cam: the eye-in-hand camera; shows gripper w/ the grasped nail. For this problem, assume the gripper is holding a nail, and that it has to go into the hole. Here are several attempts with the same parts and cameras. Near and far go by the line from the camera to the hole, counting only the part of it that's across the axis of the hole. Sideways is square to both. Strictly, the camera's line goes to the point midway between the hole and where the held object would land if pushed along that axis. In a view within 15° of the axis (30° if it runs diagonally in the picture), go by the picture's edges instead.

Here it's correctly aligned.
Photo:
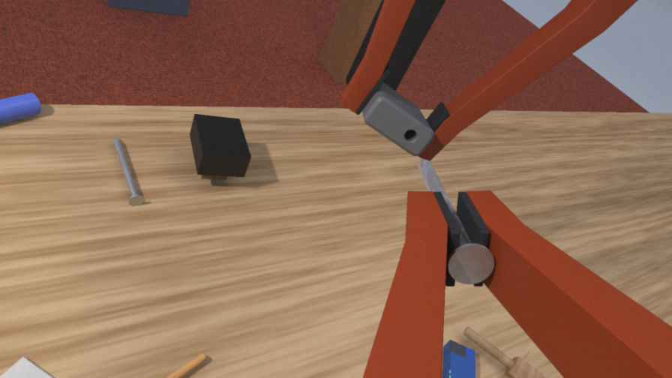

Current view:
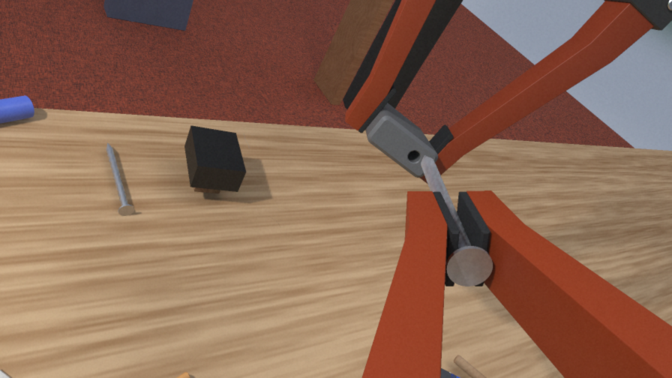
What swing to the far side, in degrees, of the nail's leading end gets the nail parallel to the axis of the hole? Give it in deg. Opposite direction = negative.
+3
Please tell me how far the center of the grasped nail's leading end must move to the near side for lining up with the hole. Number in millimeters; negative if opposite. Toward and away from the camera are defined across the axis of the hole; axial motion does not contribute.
-6.0
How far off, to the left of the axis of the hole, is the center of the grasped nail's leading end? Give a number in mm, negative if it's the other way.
-3.5
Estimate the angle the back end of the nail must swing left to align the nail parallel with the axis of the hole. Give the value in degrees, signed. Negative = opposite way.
-3
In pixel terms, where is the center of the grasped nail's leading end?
[424, 156]
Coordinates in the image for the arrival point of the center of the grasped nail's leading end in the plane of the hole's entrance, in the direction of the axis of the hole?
[415, 140]
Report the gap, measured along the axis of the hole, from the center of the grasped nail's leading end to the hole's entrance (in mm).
21.8 mm

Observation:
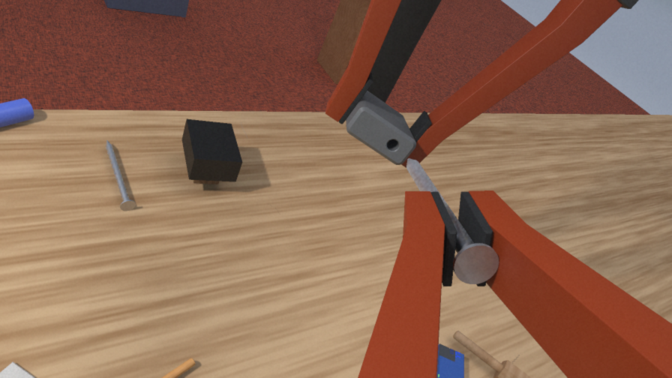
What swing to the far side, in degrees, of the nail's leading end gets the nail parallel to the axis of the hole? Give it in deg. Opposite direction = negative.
+2
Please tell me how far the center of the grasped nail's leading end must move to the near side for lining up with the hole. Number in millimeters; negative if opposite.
-3.1
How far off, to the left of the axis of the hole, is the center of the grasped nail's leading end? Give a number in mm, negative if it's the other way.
-3.8
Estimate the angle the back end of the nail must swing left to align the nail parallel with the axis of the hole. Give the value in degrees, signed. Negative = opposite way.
+4
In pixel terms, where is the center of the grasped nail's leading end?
[408, 159]
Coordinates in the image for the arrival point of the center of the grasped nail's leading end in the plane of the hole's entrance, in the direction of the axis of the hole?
[399, 135]
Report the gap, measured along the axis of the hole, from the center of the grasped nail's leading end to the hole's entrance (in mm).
28.5 mm

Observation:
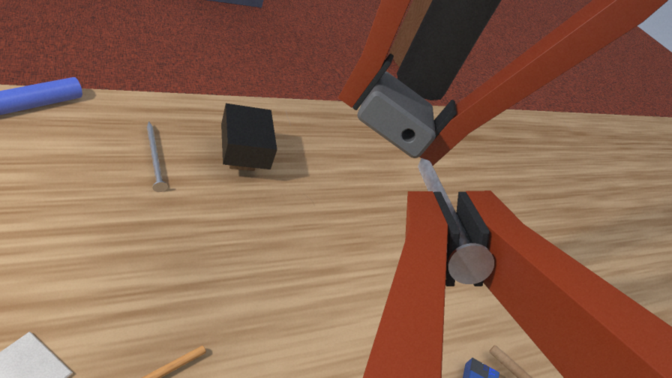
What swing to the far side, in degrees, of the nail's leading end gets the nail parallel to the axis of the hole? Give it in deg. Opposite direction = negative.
0
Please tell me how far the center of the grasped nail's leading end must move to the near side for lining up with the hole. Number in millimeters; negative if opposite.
+5.8
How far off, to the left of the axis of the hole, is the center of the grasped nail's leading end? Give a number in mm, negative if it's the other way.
-4.9
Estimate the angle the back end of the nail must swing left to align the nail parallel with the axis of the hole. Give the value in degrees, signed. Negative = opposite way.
+9
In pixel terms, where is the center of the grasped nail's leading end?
[421, 159]
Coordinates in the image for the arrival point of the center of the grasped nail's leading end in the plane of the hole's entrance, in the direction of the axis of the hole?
[421, 150]
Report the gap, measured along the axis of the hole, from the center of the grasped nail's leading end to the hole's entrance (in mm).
8.9 mm

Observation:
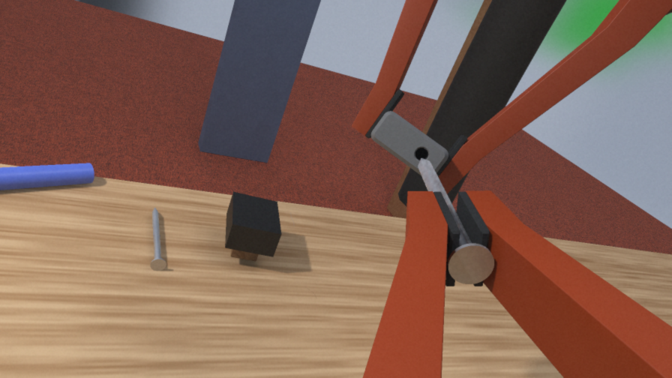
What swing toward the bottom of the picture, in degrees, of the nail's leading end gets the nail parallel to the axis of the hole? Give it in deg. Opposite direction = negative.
+18
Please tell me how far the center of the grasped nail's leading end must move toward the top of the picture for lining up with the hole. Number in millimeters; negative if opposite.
+1.6
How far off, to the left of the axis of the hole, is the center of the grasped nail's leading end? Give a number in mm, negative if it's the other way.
+0.2
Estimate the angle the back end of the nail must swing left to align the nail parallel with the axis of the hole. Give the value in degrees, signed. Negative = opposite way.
+8
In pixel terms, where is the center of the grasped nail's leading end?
[421, 159]
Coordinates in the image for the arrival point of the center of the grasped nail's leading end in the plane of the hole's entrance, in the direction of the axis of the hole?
[421, 158]
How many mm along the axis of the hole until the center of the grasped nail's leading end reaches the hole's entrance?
Unclear when looking along the axis: about 5 to 25 mm. A look from the side would help.

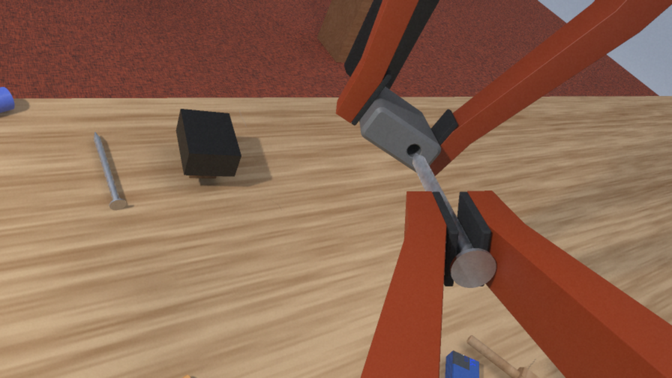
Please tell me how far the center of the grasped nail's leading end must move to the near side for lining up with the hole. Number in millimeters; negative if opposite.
+0.1
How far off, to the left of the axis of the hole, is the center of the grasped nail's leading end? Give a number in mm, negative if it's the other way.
0.0
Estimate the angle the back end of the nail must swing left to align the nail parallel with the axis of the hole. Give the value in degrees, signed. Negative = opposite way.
+2
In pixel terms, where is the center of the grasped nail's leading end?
[415, 154]
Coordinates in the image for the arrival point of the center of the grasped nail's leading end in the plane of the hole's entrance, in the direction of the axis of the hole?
[414, 151]
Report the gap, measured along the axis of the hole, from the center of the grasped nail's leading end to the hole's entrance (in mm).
2.5 mm

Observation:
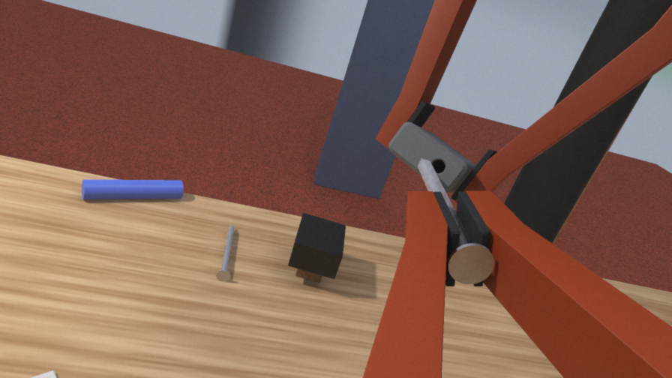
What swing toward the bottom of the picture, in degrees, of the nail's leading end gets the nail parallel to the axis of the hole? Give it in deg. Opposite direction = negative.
+24
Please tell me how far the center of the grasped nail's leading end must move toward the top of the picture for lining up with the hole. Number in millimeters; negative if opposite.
-2.6
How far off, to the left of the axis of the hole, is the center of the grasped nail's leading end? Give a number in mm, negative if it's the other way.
+5.3
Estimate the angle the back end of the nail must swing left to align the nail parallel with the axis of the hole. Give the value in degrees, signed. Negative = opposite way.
+21
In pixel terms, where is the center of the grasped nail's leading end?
[421, 159]
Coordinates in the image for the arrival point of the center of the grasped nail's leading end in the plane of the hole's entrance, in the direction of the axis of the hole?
[423, 159]
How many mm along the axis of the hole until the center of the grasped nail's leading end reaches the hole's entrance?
Unclear when looking along the axis: about 0 to 18 mm. A look from the side would help.

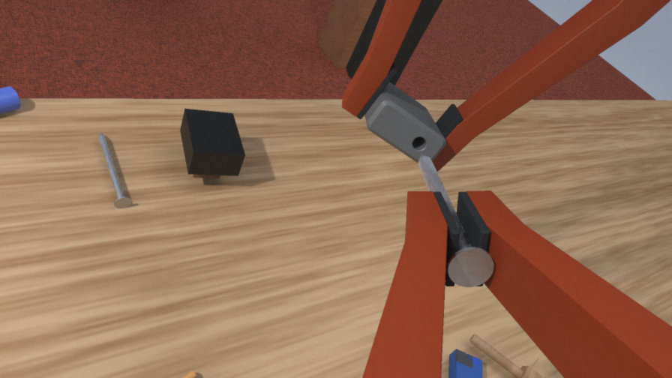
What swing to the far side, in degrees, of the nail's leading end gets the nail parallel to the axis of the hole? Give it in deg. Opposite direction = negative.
0
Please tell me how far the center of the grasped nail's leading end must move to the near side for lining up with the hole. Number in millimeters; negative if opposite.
+2.0
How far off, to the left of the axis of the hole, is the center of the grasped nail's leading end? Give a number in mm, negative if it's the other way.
+0.8
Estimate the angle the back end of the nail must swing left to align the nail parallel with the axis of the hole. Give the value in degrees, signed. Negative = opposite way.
0
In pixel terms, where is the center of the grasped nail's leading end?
[421, 155]
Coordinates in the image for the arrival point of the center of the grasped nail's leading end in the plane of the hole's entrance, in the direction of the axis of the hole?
[419, 149]
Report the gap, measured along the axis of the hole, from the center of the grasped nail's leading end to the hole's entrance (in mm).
5.6 mm
